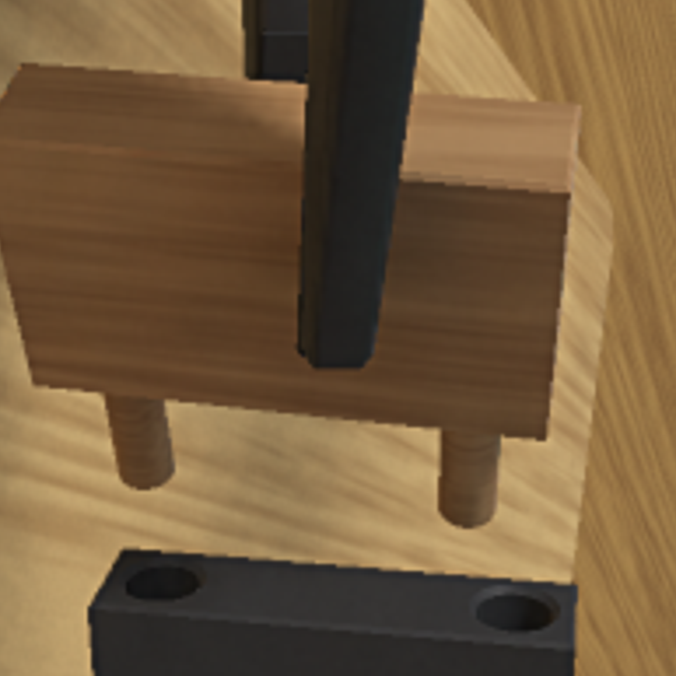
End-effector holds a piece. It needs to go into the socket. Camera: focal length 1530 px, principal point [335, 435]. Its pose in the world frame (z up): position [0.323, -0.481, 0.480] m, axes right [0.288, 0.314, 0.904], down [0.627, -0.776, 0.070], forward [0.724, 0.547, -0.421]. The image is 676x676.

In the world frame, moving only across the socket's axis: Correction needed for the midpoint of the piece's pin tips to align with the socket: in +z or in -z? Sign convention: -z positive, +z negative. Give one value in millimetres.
-8.2

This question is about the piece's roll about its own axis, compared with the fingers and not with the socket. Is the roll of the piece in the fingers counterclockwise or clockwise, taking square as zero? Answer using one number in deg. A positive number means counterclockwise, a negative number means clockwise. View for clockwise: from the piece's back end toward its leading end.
-24

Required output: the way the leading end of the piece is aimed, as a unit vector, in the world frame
[0.97, -0.14, -0.22]

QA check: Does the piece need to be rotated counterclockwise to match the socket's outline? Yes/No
Yes

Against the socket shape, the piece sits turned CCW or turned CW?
CW

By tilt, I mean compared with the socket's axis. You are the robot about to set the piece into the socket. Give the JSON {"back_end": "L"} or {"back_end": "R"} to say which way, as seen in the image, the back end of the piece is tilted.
{"back_end": "L"}

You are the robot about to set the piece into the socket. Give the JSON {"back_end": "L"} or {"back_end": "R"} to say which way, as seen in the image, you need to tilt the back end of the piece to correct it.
{"back_end": "R"}

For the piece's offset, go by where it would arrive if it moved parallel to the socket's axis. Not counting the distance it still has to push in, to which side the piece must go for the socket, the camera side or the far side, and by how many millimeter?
To the camera side, 13.9 mm.

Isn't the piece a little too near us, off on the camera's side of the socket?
No

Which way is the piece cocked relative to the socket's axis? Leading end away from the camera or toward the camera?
Away

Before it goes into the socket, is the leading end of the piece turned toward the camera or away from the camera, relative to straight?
away
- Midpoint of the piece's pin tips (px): [304, 491]
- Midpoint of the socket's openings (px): [335, 592]
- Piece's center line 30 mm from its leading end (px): [286, 227]
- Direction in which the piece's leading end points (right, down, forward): [0.03, 0.69, 0.72]
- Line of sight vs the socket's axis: 59°
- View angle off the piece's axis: 42°
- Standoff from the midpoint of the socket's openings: 2.2 mm
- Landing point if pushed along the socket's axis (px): [304, 513]
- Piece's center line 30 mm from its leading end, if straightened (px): [302, 163]
